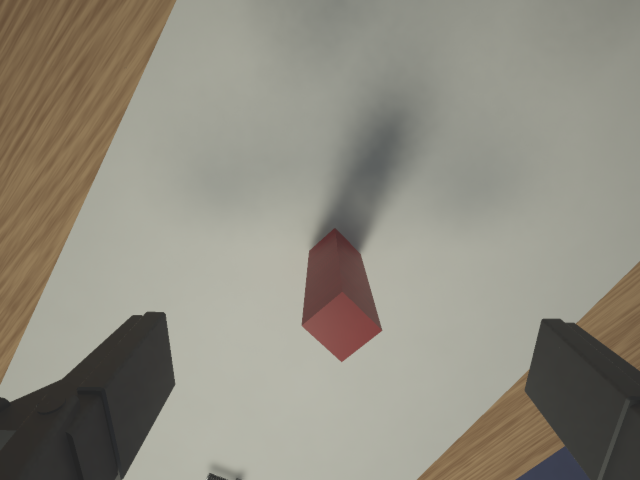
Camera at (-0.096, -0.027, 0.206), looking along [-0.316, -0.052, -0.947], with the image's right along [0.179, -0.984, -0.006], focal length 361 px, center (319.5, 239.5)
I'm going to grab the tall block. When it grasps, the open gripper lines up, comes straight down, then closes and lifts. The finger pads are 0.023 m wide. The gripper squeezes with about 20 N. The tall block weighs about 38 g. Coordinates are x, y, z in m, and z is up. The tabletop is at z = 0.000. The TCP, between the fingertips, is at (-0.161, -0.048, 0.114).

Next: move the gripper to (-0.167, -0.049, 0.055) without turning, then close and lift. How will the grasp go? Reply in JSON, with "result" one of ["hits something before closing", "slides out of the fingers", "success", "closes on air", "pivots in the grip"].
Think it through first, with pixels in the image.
Open fingertips: (222, 284) and (459, 288)
Their height above the table: 0.055 m
Way in: clear.
The fingers overlap it by 0.028 m from their tips.
Width at the pads: 0.031 m
Once gripped, the pads press on it head-on.
Weight: about 38 g
Center of mass: (337, 282), 0.004 m horizontally from the middle of where it's gripped
The pads can hold that.
Answer: {"result": "success"}

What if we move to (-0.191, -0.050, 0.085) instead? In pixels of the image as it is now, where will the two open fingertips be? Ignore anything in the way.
(202, 370) and (472, 374)

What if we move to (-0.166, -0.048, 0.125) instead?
(155, 388) and (546, 394)

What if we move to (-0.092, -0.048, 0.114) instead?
(185, 114) and (633, 122)

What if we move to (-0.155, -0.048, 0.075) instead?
(210, 279) and (482, 283)

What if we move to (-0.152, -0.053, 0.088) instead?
(216, 287) and (515, 292)

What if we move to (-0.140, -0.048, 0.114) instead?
(174, 288) and (558, 295)

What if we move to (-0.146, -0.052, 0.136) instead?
(154, 355) and (623, 363)

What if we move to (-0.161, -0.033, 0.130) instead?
(90, 378) and (512, 386)
